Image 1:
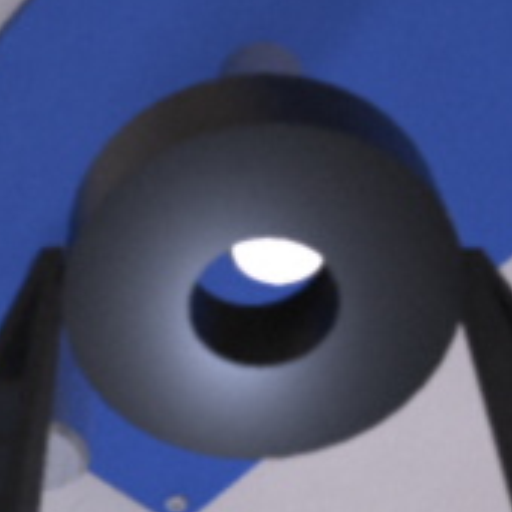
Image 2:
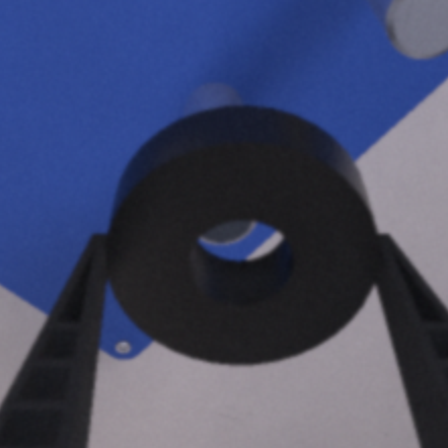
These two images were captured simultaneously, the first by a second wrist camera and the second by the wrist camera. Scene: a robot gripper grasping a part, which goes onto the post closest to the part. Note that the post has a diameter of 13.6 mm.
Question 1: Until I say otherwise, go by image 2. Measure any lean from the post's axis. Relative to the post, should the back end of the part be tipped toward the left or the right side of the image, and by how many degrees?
Toward the right side, 2 degrees
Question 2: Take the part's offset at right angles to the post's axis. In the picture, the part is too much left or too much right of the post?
Too much right
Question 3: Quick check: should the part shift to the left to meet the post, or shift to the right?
It should shift to the left.
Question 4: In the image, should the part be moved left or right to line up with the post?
Left
